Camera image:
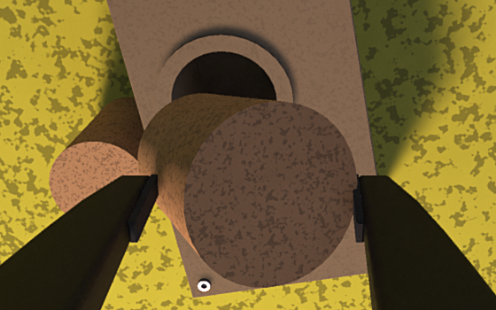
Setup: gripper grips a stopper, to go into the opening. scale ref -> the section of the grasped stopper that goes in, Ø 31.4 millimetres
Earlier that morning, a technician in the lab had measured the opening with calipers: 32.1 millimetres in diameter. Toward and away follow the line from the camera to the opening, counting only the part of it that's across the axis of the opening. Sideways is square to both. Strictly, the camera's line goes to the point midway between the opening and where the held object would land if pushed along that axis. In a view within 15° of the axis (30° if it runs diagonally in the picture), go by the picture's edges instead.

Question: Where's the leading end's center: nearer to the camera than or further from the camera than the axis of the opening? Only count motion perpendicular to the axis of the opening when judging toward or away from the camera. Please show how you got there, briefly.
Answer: Leading end at (201, 156), opening at (224, 101)
Gap along the axis ≈ 45.8 mm
Pushed straight in, it lands at (225, 88)
Its miss has a component of 13.3 px nearer to the camera
Scale that way ≈ 3.07 px/mm
Offset = 13.3 / 3.07 = 4.3 mm
Answer: Nearer
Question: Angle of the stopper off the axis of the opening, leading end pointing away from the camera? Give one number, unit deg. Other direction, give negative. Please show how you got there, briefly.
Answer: Leading end at (201, 156)
30 mm back along its center line: (246, 179)
If it were straight, that would be at (176, 224)
The difference has a component of 52.8 px nearer to the camera
At about 4.46 px/mm, that's 52.8 / 4.46 = 11.8 mm
Its tail end leans asin(11.8 / 30) = 23° that way, so its leading end points further from the camera
Answer: 23
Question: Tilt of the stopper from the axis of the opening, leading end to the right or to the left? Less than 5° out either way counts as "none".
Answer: Left
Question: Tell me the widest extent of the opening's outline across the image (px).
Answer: 106
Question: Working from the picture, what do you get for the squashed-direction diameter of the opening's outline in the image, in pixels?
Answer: 97
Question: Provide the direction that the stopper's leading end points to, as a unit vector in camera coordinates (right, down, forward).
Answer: [-0.45, -0.08, 0.89]
